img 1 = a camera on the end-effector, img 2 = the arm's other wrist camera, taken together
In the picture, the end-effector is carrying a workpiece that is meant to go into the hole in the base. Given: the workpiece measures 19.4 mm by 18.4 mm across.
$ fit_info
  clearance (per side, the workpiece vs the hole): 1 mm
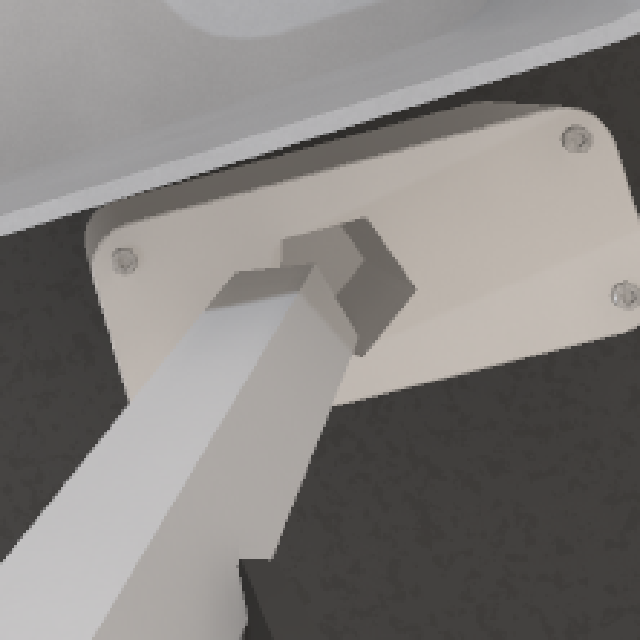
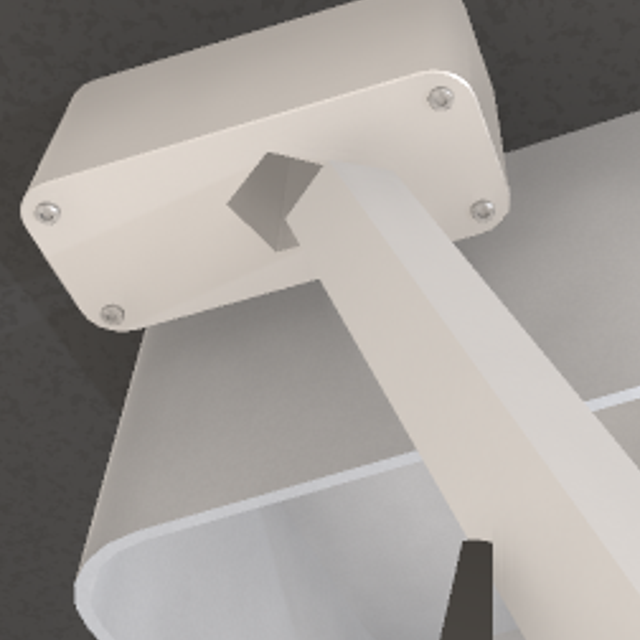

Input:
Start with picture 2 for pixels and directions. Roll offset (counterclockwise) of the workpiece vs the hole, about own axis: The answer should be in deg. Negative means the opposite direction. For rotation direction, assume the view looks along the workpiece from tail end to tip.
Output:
-4

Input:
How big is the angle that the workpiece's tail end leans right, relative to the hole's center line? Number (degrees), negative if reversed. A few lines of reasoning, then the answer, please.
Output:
Tip at [343, 206]
50 mm back along its center line: [463, 381]
If it were straight, that would be at [328, 444]
The difference has a component of 127.4 px right
At about 7.84 px/mm, that's 127.4 / 7.84 = 16.2 mm
Its tail end leans asin(16.2 / 50) = 19° that way, so its tip points left
So: 19

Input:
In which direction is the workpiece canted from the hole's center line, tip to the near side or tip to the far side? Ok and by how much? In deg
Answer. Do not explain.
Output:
11° to the far side

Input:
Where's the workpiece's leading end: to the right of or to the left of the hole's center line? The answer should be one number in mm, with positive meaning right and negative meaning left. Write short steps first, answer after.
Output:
Tip at [343, 206], hole at [292, 202]
Gap along the axis ≈ 7.1 mm
Pushed straight in, it lands at [344, 181]
Its miss has a component of 50.1 px right
Scale that way ≈ 5.84 px/mm
Offset = 50.1 / 5.84 = 8.6 mm
So: 8.6

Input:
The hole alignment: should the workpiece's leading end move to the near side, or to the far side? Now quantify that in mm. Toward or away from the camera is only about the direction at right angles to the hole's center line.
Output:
5.4 mm to the far side
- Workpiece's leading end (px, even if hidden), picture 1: [288, 319]
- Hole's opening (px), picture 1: [340, 285]
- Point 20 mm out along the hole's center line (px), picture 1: [375, 310]
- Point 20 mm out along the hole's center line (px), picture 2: [282, 279]
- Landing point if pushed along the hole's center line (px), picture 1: [279, 310]
